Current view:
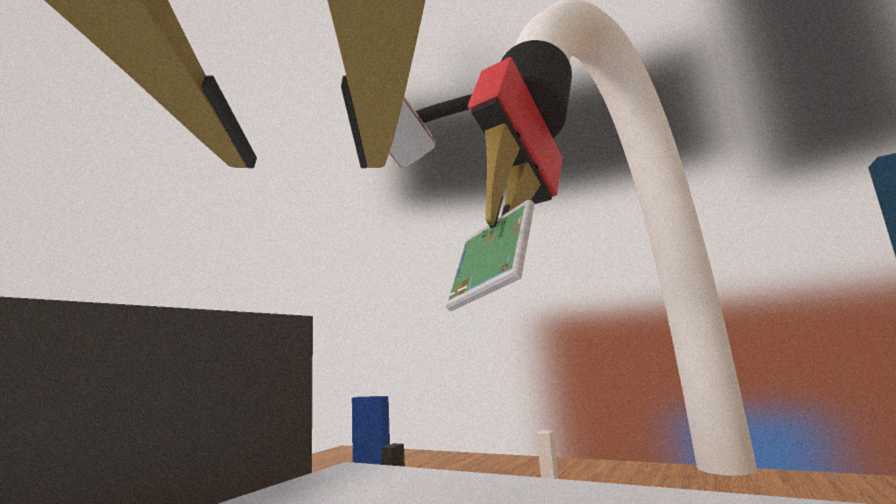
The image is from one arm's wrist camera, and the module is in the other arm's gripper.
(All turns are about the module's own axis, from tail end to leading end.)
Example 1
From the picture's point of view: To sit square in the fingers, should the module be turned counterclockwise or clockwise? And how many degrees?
18.9° clockwise

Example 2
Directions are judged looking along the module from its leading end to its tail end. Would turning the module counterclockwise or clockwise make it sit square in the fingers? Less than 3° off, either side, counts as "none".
clockwise
